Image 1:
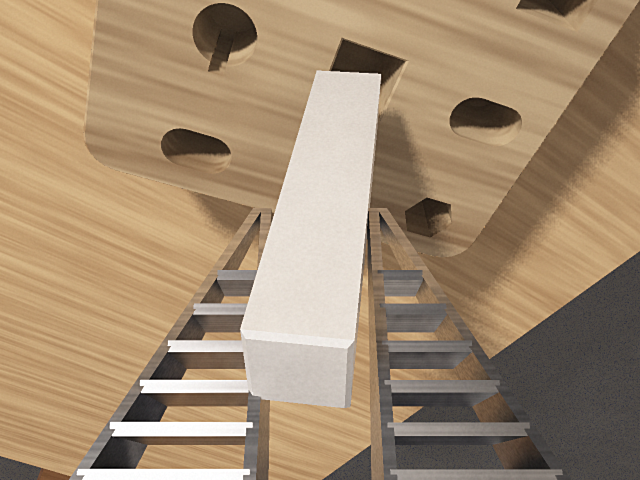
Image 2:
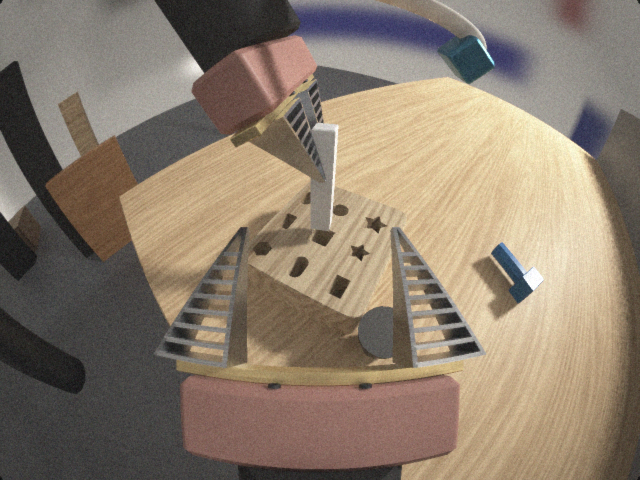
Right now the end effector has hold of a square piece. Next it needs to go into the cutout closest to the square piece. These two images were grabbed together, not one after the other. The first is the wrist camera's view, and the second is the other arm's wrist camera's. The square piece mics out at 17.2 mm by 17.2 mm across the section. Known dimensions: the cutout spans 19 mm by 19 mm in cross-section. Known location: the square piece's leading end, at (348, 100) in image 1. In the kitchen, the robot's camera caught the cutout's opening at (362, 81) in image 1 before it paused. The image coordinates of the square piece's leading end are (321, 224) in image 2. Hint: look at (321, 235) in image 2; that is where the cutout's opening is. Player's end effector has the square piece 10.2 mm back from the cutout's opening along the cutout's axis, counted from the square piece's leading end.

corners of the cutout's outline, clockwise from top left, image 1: (342, 40), (406, 62), (379, 119), (320, 100)
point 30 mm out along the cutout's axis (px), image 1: (368, 134)
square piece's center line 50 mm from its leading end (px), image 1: (327, 209)
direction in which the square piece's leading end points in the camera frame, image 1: [0.12, -0.65, 0.75]
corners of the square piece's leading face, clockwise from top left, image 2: (314, 218), (330, 220), (328, 231), (311, 228)
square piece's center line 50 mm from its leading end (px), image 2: (323, 177)
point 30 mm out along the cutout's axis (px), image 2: (321, 212)
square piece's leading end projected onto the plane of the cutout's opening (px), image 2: (321, 232)
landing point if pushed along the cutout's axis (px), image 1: (346, 83)
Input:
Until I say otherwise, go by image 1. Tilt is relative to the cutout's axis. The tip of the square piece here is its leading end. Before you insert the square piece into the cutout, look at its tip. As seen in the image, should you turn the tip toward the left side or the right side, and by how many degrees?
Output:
The left side, 7.0 degrees
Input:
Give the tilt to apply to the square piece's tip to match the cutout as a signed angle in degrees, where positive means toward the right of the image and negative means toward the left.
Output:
-7.0°
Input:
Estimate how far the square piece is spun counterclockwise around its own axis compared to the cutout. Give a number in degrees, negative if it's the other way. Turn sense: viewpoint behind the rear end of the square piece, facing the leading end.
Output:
19.2
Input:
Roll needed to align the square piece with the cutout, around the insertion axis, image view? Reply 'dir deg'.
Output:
cw 19.2
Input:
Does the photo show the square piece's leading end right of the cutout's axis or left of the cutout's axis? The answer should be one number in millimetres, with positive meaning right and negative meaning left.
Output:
-4.4
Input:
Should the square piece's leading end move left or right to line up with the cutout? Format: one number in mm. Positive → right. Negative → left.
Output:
4.4
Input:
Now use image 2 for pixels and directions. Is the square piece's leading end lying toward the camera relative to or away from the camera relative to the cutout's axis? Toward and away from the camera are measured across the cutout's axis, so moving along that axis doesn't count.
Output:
away
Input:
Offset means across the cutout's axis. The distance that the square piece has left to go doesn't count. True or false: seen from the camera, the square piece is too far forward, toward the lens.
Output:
False
